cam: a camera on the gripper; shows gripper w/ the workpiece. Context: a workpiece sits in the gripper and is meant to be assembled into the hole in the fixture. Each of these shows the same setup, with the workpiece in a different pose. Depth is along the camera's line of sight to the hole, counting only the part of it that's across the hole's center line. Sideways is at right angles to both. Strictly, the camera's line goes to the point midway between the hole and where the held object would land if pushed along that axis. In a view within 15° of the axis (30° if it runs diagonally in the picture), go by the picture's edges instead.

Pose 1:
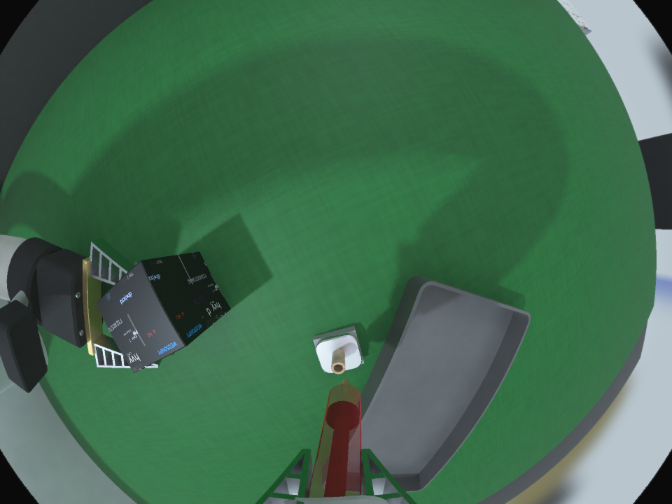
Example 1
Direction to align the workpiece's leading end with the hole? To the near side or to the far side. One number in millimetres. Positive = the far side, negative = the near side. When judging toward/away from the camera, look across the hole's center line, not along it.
-6.5

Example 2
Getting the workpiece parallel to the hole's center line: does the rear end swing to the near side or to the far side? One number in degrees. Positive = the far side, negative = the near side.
4

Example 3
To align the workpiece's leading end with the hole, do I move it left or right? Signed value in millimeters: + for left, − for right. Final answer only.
4.8

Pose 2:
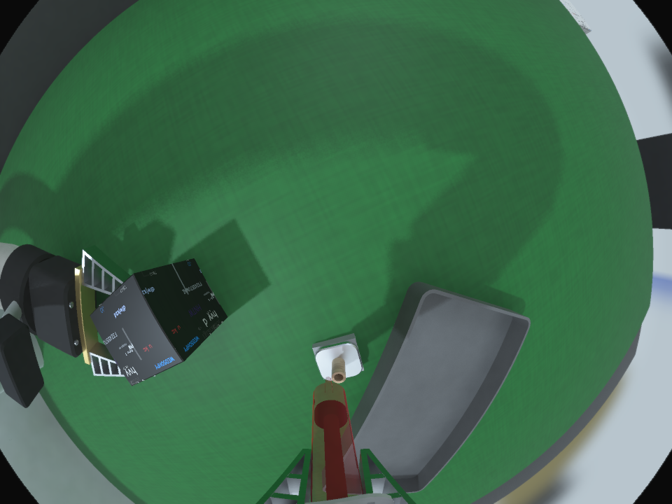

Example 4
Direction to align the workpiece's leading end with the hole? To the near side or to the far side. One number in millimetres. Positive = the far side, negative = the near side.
-0.3

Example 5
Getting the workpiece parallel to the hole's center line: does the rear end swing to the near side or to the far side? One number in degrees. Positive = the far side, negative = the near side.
3

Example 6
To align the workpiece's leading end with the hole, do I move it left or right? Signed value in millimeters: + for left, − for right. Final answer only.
-6.5

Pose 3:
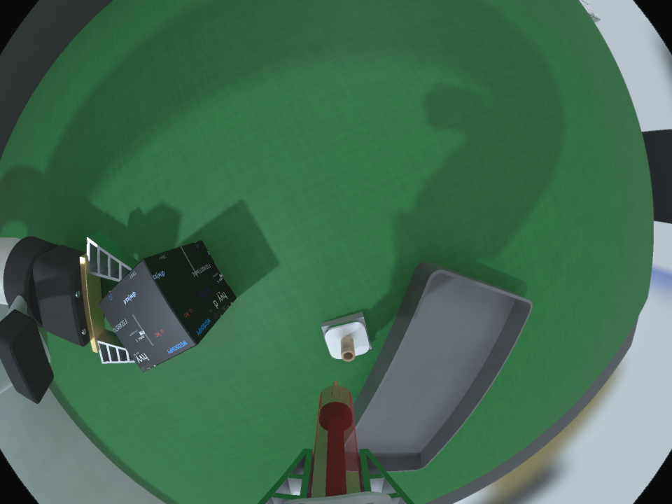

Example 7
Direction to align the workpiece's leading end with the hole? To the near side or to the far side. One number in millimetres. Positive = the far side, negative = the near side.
-13.3

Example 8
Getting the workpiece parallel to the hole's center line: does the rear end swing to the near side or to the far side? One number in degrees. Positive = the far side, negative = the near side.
11

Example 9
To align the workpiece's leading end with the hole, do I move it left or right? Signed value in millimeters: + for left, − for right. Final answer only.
-8.6

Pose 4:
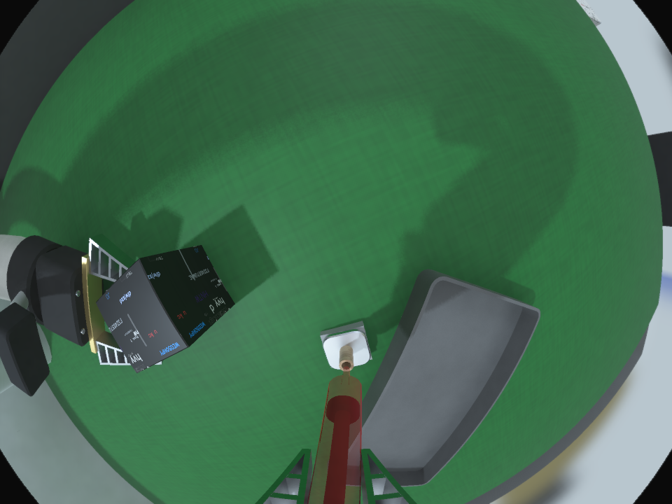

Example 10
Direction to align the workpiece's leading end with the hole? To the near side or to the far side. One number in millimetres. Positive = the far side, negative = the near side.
-0.4

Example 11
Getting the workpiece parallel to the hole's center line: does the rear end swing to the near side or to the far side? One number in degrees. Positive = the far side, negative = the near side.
-2

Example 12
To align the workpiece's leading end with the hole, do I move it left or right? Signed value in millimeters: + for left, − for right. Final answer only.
0.1

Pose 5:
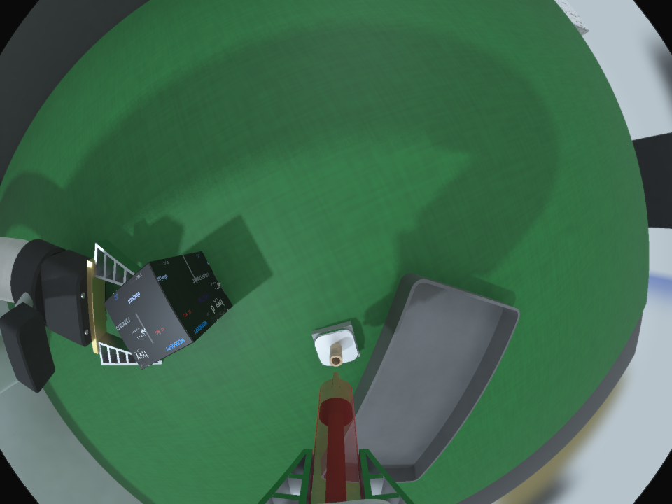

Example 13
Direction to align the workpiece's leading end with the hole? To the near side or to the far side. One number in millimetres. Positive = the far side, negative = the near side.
0.0

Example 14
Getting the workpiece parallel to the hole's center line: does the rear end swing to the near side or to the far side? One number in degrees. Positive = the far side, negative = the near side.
0

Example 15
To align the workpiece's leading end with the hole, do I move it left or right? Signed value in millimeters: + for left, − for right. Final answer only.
0.0

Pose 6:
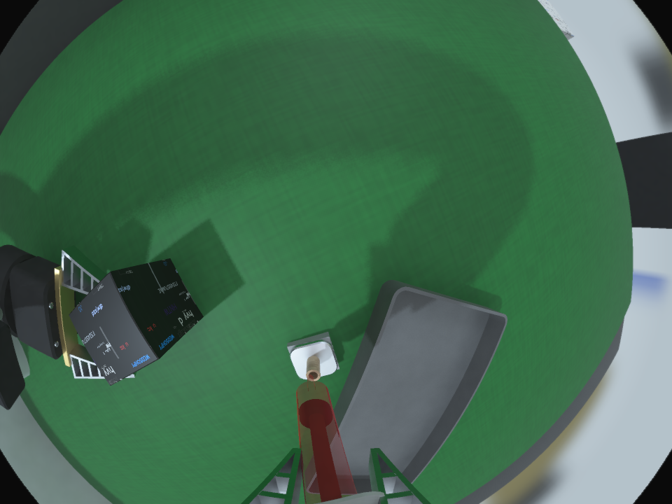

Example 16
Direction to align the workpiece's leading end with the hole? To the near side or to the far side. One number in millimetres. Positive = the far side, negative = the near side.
0.5

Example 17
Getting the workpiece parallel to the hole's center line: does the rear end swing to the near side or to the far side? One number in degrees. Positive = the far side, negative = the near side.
1

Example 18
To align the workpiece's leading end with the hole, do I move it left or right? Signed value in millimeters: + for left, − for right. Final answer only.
-2.0

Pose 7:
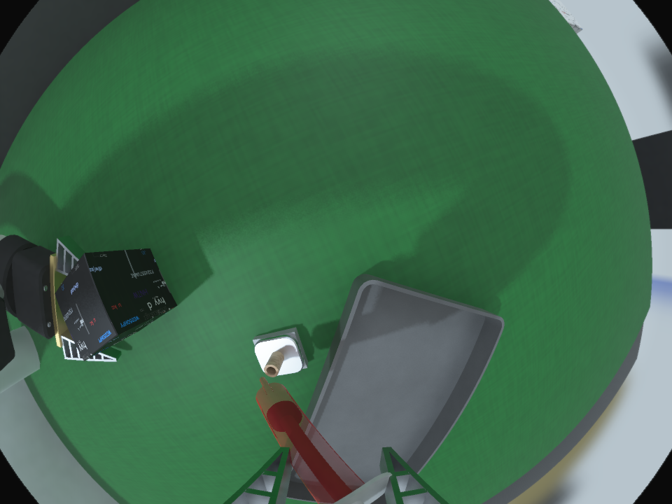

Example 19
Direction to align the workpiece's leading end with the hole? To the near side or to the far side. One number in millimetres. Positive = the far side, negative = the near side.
-6.9

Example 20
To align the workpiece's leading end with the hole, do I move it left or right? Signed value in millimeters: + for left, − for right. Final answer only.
-2.6
